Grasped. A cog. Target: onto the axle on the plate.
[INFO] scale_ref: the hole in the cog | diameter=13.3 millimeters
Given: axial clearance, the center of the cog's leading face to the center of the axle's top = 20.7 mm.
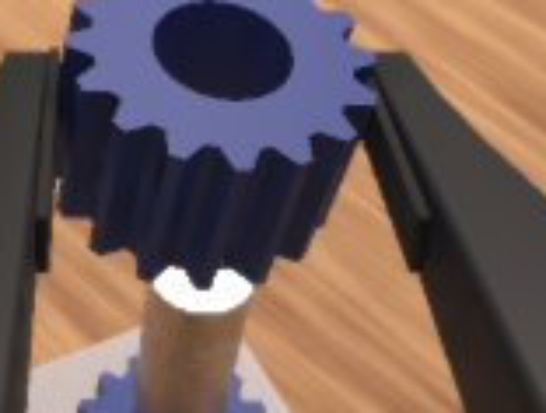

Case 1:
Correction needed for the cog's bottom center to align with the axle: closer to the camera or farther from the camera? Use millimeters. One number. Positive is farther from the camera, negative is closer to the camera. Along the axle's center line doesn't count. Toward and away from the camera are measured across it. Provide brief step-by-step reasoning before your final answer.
Bottom at (188, 174), axle at (202, 267)
Gap along the axis ≈ 20.7 mm
Pushed straight on, it lands at (171, 290)
Its miss has a component of 27.5 px closer to the camera
Scale that way ≈ 6.95 px/mm
Offset = 27.5 / 6.95 = 4.0 mm
Answer: 4.0
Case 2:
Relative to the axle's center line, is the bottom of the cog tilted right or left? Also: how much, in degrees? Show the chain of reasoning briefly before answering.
Bottom at (188, 174)
10 mm back along its center line: (206, 108)
If it were straight, that would be at (197, 108)
The difference has a component of 8.9 px right
At about 10.29 px/mm, that's 8.9 / 10.29 = 0.9 mm
Its upper end leans asin(0.9 / 10) = 5° that way, so its bottom points left
Answer: left, 5 deg
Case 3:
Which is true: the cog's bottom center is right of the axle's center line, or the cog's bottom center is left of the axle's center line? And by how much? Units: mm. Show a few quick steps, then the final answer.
Bottom at (188, 174), axle at (202, 267)
Gap along the axis ≈ 20.7 mm
Pushed straight on, it lands at (171, 290)
Its miss has a component of 26.4 px left
Scale that way ≈ 8.57 px/mm
Offset = 26.4 / 8.57 = 3.1 mm
Answer: left, 3.1 mm
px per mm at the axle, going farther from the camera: 6.8
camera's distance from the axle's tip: 14.2 cm
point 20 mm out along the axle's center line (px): (220, 155)
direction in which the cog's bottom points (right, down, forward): [-0.13, 0.68, 0.73]
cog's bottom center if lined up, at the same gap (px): (221, 151)
